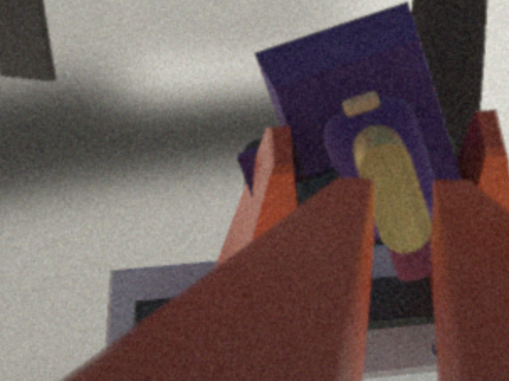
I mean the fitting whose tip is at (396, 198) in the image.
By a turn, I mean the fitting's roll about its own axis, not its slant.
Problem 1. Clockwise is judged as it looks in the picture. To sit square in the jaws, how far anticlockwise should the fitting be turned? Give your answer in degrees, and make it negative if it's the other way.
-15
